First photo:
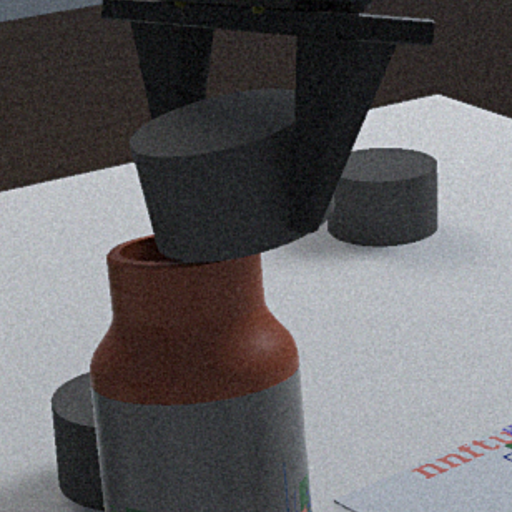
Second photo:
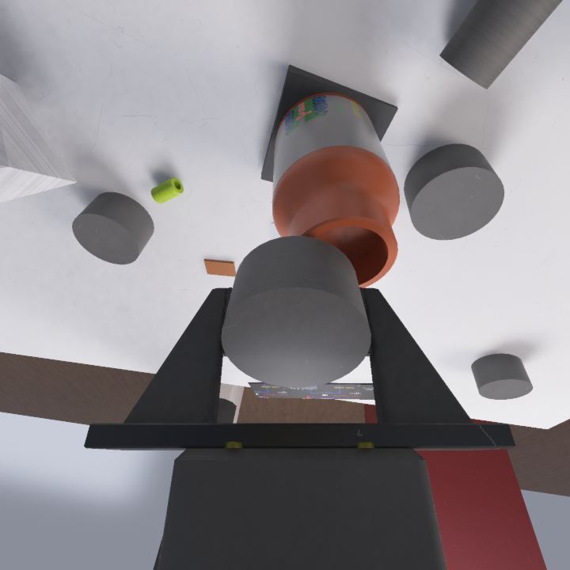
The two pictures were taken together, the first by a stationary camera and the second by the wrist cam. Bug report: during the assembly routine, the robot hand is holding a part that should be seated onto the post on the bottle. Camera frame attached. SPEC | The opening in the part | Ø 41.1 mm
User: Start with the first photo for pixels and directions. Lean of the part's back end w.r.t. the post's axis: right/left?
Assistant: left
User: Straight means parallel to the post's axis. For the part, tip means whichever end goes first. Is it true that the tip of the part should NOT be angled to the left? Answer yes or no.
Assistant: no
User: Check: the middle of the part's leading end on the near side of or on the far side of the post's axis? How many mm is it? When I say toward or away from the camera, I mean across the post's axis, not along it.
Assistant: near side, 10 mm
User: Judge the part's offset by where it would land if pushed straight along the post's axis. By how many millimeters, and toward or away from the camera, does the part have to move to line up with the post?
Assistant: 10 mm away from the camera.
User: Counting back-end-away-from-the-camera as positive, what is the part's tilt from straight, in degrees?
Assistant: -7 degrees
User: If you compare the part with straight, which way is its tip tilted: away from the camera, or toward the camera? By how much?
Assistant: Away from the camera, 7 degrees
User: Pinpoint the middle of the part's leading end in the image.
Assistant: x=245, y=224
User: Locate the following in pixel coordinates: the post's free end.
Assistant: x=182, y=246
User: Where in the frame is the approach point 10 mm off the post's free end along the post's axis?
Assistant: x=178, y=208
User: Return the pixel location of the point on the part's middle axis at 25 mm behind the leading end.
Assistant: x=222, y=131
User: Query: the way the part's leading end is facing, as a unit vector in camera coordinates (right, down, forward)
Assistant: [0.22, 0.90, 0.38]
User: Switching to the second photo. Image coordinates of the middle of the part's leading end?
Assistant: x=295, y=288
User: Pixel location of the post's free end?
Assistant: x=343, y=260
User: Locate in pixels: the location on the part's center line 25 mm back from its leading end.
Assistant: x=295, y=338
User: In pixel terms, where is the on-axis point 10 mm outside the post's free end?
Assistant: x=346, y=281
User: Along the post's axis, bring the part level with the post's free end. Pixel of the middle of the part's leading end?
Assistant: x=295, y=275
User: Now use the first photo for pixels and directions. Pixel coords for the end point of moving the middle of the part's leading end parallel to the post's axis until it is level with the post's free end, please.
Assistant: x=248, y=249
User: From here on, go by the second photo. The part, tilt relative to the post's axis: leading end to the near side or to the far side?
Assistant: far side
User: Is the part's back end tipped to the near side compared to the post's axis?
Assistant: yes
